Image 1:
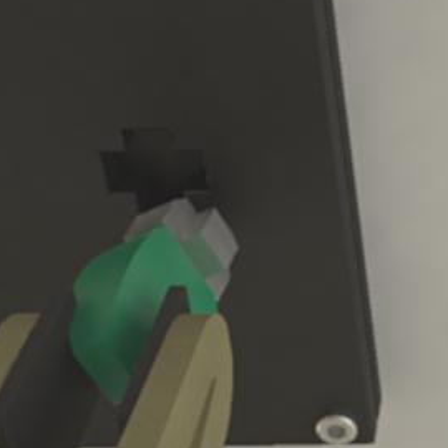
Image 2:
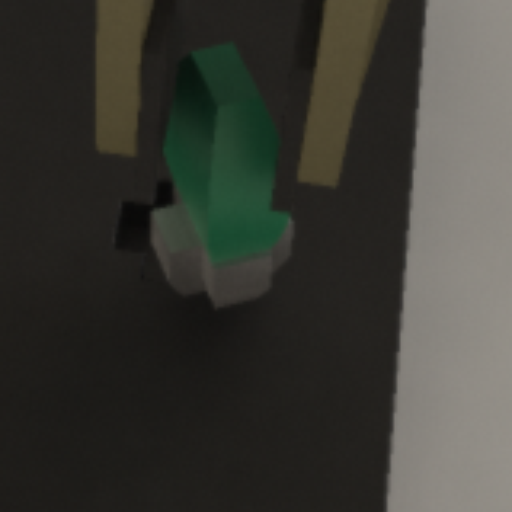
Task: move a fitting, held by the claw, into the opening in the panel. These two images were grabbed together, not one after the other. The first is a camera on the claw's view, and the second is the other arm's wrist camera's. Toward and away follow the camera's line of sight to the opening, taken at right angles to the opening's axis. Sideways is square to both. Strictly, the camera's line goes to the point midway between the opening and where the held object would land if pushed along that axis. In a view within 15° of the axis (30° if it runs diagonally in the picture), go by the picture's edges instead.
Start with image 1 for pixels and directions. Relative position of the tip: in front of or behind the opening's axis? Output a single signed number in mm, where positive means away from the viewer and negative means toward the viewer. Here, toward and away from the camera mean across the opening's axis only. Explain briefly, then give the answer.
Image 1: tip at [192, 233], opening at [154, 172]
Image 2: tip at [220, 269], opening at [179, 231]
Let g be the gap along the axis, d the offset away from image 1's camera, and s the offset to the right in image 1
s ≈ 8.6 mm
In image 1 it looks 5.8 mm out along the axis: 0.63 g + 0.78 d - 0.03 s = 5.8
In image 2 it looks -3.9 mm out along the axis: 0.6 g - 0.68 d - 0.42 s = -3.9
Solving: g = 4.3 mm, d = 4.3 mm
=> 4.3
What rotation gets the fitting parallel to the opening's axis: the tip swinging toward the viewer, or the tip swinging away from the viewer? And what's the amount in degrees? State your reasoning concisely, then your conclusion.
If it were straight, the fitting would be seen about 41° from end-on
It's seen about 39° from end-on
Its rear end leans 41 - 39 = 2° toward the viewer, so its tip points away from the viewer
=> 2° toward
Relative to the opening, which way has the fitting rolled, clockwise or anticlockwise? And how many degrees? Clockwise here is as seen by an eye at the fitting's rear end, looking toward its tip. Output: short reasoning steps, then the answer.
Across its tip, its midline runs from [172, 204] to [212, 261]
Matched to the opening, that would run from [187, 201] to [197, 263]
So it's rolled about 25° anticlockwise
=> 25° anticlockwise
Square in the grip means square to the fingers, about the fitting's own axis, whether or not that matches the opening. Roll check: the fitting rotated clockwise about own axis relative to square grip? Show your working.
Across its tip, its midline runs from [172, 204] to [212, 261]
Square in the fingers, that would run from [188, 201] to [197, 263]
So it's rolled about 27° anticlockwise
=> No
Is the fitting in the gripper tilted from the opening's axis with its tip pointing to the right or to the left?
Right
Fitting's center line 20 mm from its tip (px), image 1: [141, 317]
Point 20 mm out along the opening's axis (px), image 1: [110, 260]
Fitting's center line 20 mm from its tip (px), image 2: [223, 148]
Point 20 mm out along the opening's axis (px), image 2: [189, 124]
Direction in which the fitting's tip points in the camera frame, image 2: [0.04, 0.65, 0.76]
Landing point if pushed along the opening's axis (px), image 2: [217, 290]
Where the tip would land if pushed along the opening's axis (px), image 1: [200, 214]
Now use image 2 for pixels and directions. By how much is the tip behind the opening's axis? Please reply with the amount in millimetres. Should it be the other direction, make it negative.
-8.0
